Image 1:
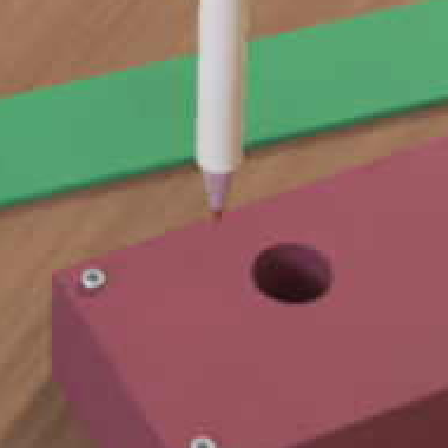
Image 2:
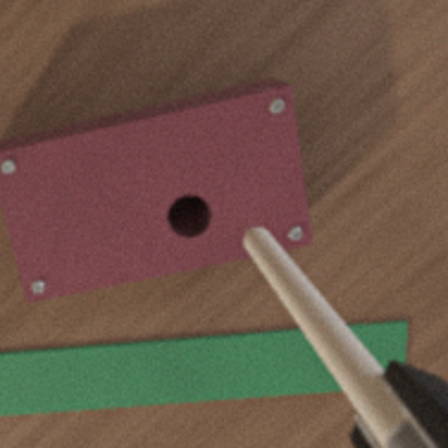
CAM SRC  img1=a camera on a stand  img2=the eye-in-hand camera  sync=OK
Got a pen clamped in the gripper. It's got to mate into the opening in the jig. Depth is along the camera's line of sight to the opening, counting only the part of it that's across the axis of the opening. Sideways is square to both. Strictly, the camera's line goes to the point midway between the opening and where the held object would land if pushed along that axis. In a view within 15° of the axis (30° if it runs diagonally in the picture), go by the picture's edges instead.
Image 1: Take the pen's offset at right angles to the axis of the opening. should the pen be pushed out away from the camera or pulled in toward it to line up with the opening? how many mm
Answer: pushed out away from the camera, 7 mm

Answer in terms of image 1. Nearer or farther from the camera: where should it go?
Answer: farther

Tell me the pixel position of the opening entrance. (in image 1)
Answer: [292, 273]

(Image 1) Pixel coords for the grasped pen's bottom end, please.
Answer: [217, 221]

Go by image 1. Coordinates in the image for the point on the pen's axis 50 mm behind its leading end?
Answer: [222, 15]

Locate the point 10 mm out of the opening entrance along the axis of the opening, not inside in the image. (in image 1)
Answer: [295, 235]

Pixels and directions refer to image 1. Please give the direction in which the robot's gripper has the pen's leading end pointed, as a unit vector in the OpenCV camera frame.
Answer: [0.05, 0.71, 0.70]

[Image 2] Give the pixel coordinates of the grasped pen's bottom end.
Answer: [246, 225]

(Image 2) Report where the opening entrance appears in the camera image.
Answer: [189, 216]

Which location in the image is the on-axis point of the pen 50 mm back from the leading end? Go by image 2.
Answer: [286, 278]

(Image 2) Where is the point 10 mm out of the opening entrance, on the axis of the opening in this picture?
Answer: [192, 224]

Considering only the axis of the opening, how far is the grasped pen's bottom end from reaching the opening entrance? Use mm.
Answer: 20 mm

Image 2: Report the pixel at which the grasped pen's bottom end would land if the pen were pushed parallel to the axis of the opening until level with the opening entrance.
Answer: [235, 210]

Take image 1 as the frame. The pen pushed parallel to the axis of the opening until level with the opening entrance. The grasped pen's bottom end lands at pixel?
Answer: [212, 295]

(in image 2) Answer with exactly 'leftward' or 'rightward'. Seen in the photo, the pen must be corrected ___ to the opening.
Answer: leftward

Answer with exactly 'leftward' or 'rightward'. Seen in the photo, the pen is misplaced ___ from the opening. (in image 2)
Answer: rightward

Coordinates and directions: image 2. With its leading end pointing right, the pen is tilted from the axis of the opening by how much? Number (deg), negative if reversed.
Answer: -1
